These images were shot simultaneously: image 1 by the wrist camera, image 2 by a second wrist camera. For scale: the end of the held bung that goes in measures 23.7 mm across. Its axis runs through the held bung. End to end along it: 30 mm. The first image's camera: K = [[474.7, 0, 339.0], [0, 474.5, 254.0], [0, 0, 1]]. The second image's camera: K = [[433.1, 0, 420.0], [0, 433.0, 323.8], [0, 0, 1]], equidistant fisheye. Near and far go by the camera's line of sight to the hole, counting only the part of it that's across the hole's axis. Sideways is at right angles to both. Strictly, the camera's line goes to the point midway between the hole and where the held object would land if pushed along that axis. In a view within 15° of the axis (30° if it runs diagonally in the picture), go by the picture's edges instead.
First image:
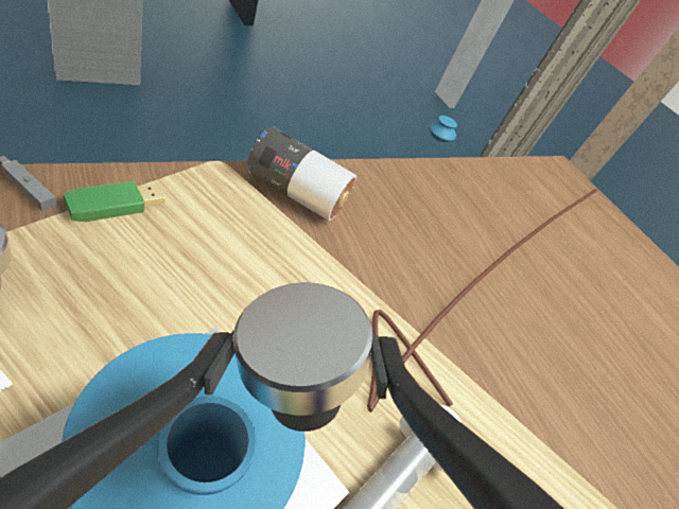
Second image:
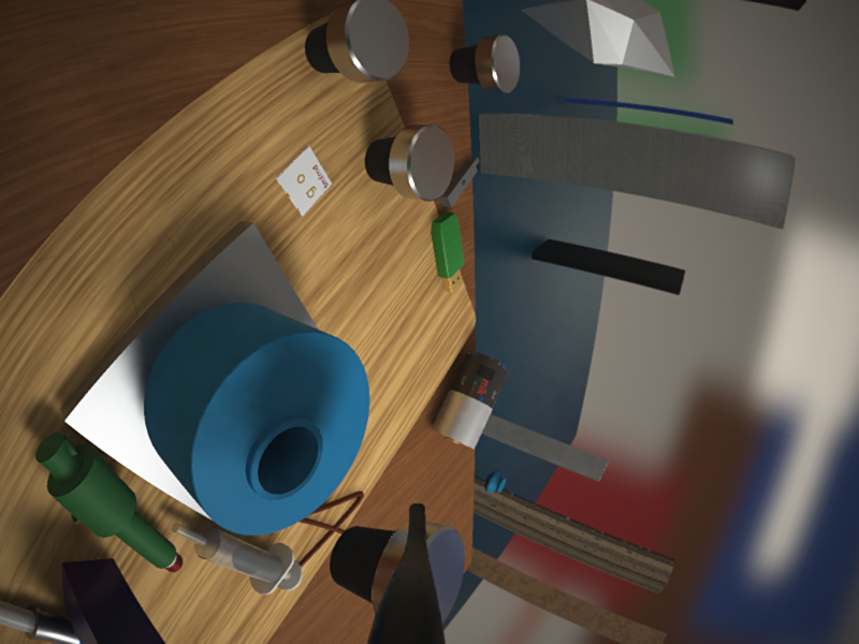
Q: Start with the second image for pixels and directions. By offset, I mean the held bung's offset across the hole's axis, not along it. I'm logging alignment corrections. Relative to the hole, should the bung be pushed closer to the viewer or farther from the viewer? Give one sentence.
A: It should be pushed closer to the viewer.
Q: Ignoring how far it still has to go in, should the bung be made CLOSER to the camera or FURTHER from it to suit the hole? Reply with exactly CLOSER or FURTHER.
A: CLOSER
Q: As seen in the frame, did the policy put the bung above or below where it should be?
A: Below
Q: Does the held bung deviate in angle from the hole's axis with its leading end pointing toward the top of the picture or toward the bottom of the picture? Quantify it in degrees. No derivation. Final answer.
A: Down, 15°
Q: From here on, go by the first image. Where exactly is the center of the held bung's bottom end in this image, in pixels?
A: (305, 397)
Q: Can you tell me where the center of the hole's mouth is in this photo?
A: (208, 440)
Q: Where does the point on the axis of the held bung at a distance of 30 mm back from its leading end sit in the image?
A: (303, 329)
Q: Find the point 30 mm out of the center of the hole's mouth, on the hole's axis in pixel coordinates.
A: (223, 395)
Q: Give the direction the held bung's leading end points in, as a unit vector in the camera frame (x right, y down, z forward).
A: [-0.03, 0.74, 0.67]
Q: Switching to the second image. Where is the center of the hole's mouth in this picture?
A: (289, 461)
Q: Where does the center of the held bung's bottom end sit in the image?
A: (351, 556)
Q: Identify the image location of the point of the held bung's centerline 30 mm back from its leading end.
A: (438, 582)
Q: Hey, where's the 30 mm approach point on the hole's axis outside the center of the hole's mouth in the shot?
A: (359, 510)
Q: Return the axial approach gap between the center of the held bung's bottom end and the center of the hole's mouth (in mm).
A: 26.4 mm
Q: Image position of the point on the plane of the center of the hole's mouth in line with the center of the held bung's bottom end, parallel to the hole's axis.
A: (295, 513)
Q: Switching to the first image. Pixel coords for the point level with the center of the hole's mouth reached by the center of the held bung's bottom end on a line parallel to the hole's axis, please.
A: (283, 435)
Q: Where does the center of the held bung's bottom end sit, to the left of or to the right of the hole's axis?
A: Right
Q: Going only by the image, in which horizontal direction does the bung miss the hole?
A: Rightward
